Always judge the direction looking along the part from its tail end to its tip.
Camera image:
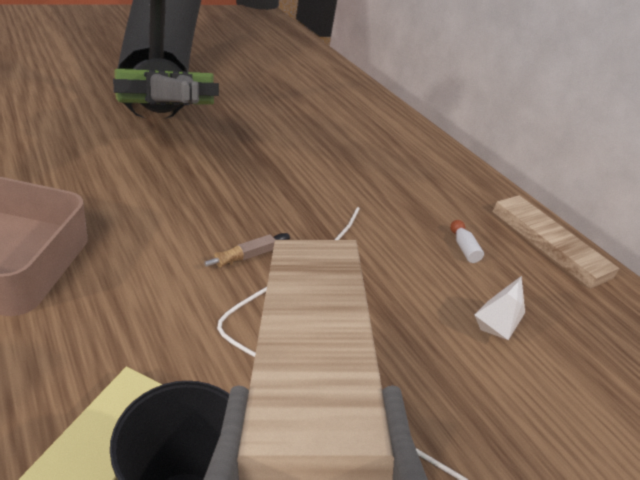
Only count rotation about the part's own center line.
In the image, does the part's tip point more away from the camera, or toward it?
Away
